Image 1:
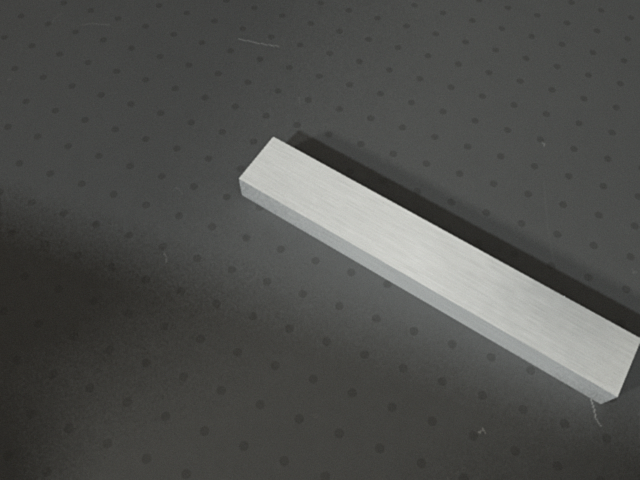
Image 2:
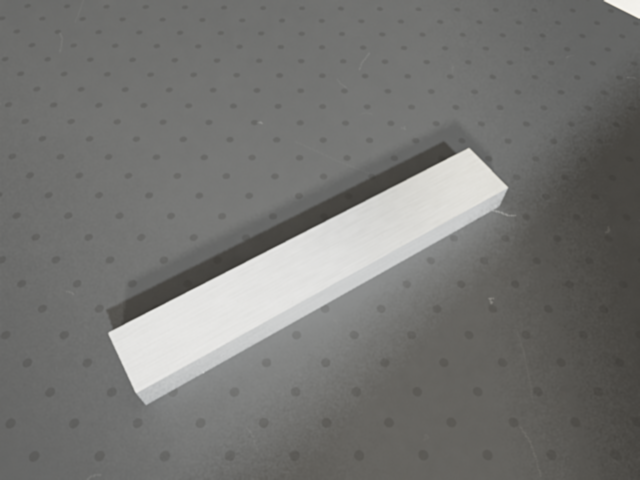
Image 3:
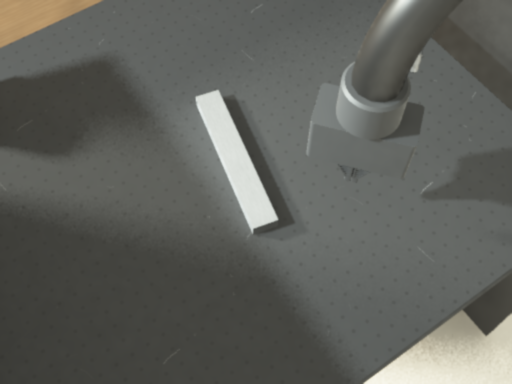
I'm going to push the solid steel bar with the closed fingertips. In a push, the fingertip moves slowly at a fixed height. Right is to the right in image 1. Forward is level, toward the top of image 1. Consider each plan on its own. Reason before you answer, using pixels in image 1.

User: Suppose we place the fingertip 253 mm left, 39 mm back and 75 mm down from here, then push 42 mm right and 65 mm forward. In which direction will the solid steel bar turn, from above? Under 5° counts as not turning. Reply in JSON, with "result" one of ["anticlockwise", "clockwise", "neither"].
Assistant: Center of mass: [425, 261]
Path: [246, 288] to [324, 182]
Looking along the push, its line passes 72 mm left of the center of mass.
Pushing on the left turns it clockwise.
Answer: {"result": "clockwise"}

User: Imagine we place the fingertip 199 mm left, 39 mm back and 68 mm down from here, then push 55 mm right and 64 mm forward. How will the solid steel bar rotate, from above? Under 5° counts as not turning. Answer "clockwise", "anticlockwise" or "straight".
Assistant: Center of mass: [425, 261]
Path: [348, 285] to [443, 181]
Looking along the push, its line passes 21 mm left of the center of mass.
Pushing on the left turns it clockwise.
Answer: clockwise

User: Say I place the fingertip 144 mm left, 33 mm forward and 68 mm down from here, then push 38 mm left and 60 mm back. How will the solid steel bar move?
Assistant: Center of mass: [425, 261]
Path: [441, 168] to [379, 264]
Looking along the push, its line passes 20 mm right of the center of mass.
Pushing on the right turns it counterclockwise.
Answer: It slides, and turns counterclockwise by about 20° (seen from above).
